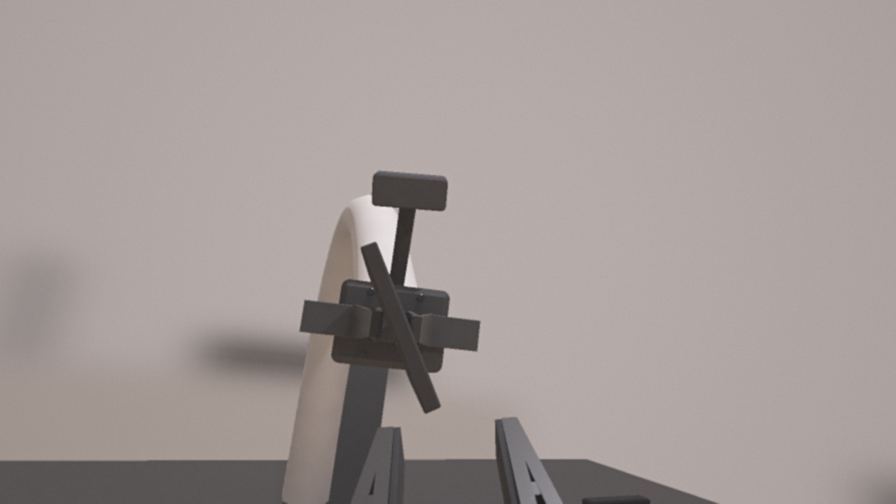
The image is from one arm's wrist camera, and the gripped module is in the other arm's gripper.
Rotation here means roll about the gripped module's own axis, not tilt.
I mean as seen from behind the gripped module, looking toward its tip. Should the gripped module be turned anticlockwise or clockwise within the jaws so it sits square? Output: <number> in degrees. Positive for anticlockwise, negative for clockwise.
+29
